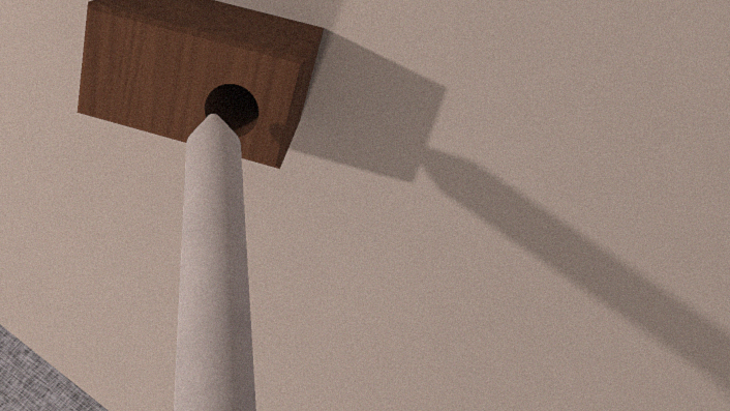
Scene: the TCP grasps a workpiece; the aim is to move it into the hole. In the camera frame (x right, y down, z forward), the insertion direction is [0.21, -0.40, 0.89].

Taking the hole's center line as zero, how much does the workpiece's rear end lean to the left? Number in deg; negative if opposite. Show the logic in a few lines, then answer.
Tip at [213, 119]
50 mm back along its center line: [214, 253]
If it were straight, that would be at [151, 196]
The difference has a component of 55.7 px to the right
At about 4.68 px/mm, that's 55.7 / 4.68 = 11.9 mm
Its rear end leans asin(11.9 / 50) = 14° that way, so its tip points to the left
=> -14
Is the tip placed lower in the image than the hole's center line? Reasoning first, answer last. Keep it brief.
Tip at [213, 119], hole at [231, 110]
Gap along the axis ≈ 15.1 mm
Pushed straight in, it lands at [226, 102]
Its miss has a component of 7.7 px toward the top of the picture
Scale that way ≈ 3.32 px/mm
Offset = 7.7 / 3.32 = 2.3 mm
=> no
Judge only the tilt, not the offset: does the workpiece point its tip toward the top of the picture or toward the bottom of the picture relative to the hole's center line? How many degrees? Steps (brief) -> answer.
Tip at [213, 119]
50 mm back along its center line: [214, 253]
If it were straight, that would be at [151, 196]
The difference has a component of 58.8 px toward the bottom of the picture
At about 4.31 px/mm, that's 58.8 / 4.31 = 13.6 mm
Its rear end leans asin(13.6 / 50) = 16° that way, so its tip points toward the top of the picture
=> 16° up
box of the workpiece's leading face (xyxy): [206, 113, 219, 124]
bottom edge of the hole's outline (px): [231, 137]
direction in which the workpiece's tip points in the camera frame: [-0.03, -0.64, 0.77]
